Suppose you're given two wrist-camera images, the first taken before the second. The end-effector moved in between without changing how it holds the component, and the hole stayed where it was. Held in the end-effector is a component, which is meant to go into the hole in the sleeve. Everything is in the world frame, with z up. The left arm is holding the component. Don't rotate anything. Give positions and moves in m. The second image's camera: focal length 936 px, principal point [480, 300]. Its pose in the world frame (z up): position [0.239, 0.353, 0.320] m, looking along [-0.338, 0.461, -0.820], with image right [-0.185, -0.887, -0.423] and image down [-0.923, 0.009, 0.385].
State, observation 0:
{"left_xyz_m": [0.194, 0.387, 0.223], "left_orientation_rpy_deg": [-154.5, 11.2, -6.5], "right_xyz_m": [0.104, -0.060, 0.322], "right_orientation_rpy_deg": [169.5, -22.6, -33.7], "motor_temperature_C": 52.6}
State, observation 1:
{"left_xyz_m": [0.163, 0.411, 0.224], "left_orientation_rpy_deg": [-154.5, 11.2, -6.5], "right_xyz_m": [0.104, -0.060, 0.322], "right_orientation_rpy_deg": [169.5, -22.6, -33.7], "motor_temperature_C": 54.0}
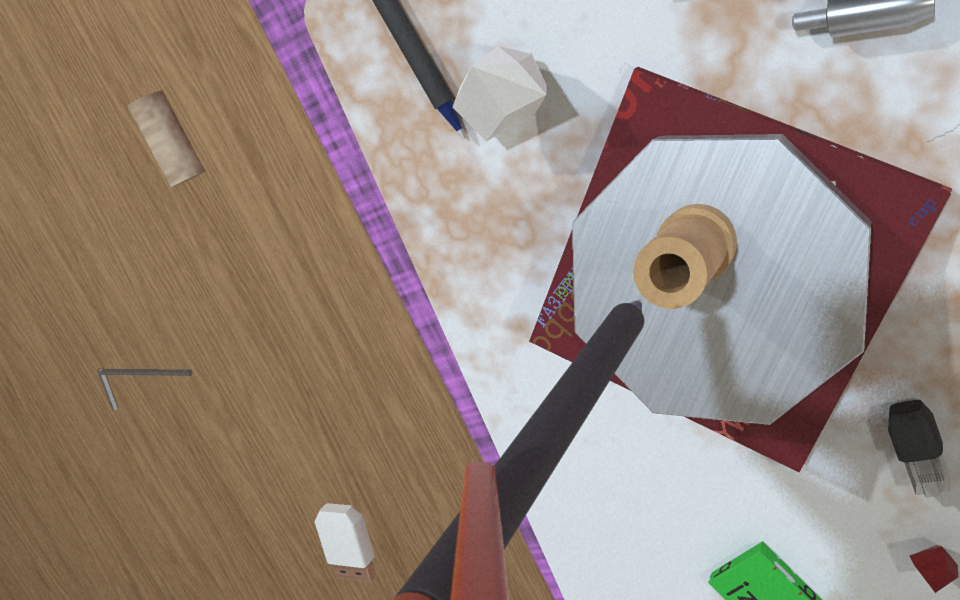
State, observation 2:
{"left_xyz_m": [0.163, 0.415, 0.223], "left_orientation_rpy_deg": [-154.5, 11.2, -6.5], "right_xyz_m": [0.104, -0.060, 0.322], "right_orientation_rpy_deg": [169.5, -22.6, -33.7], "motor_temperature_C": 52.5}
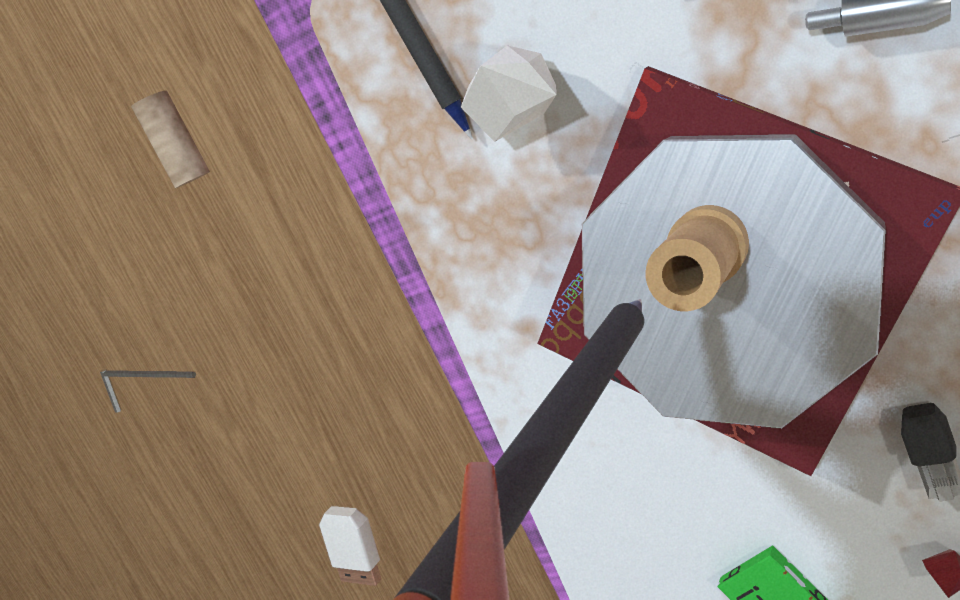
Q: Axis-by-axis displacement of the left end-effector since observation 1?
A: [0.000, 0.004, -0.001]
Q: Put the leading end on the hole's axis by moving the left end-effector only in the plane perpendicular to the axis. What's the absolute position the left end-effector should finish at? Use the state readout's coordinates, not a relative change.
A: [0.161, 0.412, 0.223]
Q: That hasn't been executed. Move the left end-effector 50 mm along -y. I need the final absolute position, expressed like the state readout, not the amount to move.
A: [0.163, 0.365, 0.223]
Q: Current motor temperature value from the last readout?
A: 52.5 C
